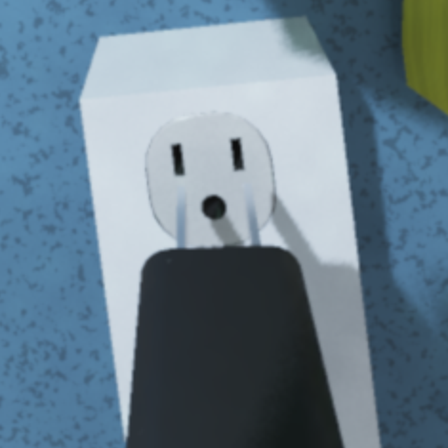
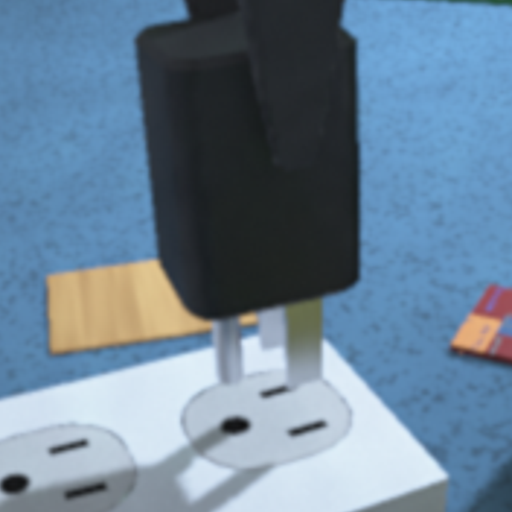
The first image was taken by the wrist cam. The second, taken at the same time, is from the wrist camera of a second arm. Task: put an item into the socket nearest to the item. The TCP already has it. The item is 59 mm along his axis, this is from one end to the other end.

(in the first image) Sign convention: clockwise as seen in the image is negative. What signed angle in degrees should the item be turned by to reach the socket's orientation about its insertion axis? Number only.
3
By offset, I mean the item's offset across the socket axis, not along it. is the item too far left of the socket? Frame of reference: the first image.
no
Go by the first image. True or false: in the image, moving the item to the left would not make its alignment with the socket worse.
True
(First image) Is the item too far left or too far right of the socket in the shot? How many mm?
Right, 0.7 mm
